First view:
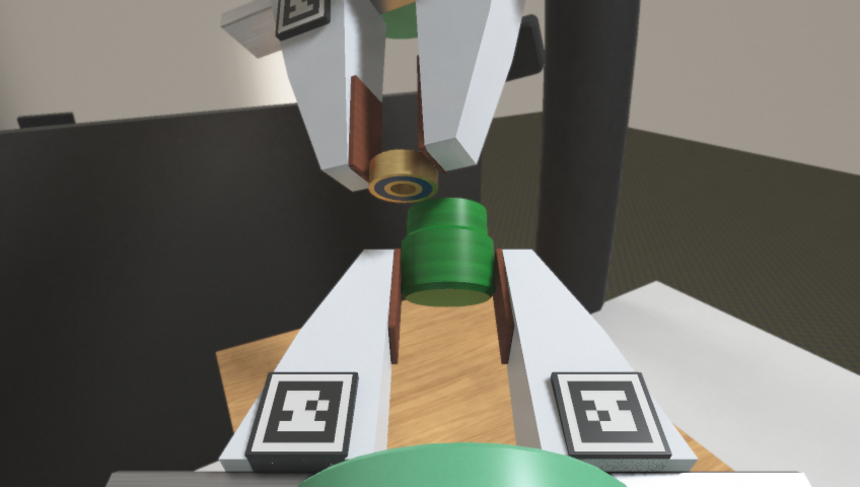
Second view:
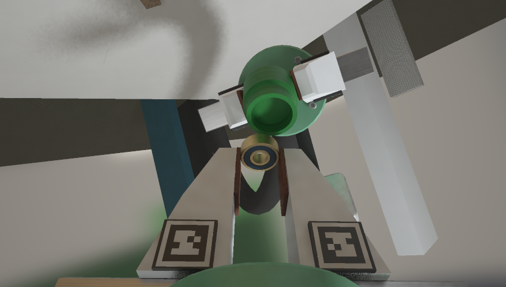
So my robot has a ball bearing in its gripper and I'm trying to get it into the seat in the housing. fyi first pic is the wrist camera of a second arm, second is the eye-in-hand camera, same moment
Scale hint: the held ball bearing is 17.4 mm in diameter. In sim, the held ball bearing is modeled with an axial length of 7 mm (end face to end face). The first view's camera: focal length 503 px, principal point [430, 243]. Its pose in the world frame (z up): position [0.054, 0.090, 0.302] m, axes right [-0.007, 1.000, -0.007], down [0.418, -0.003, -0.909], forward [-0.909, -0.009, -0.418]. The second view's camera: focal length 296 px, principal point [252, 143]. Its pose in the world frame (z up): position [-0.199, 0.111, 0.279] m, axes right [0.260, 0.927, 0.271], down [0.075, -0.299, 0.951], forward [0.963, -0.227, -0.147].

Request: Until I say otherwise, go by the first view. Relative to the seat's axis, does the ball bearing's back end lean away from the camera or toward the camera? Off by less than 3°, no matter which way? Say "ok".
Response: ok

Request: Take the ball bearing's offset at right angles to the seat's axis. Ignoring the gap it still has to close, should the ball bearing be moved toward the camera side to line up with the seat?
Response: No

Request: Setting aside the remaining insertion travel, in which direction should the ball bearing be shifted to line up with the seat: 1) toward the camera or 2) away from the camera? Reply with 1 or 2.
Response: 2
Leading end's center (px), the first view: [403, 189]
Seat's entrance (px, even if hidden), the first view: [446, 213]
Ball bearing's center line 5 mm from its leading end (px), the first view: [403, 171]
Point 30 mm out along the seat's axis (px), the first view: [445, 119]
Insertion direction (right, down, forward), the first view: [0.00, 0.95, -0.32]
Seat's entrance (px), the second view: [271, 115]
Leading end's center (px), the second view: [259, 148]
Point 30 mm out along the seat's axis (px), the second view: [277, 164]
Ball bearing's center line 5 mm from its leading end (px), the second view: [259, 155]
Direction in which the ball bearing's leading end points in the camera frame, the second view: [-0.02, -0.64, 0.76]
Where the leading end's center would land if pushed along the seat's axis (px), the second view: [259, 147]
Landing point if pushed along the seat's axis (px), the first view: [403, 192]

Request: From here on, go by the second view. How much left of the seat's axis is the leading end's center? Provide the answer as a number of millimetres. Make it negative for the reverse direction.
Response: +7

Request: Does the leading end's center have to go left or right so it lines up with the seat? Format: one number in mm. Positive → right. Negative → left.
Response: +7
